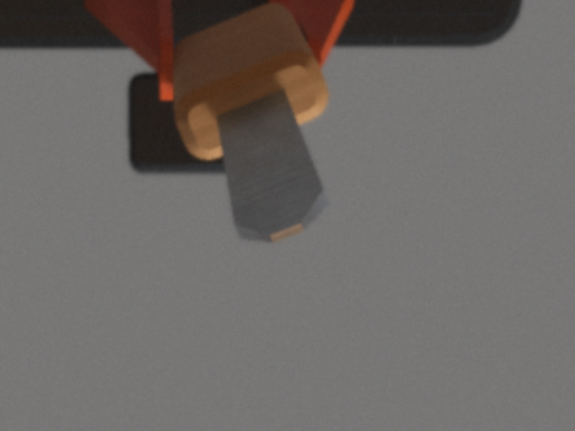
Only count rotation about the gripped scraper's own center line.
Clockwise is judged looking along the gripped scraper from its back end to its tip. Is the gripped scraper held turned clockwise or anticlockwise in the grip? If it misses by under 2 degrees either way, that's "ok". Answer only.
clockwise

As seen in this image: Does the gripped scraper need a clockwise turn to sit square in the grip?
yes

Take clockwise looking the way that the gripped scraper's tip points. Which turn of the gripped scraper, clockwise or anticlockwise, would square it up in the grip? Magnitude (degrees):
anticlockwise, 22 degrees

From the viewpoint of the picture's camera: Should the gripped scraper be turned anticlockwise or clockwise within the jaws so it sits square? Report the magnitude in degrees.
clockwise, 22 degrees
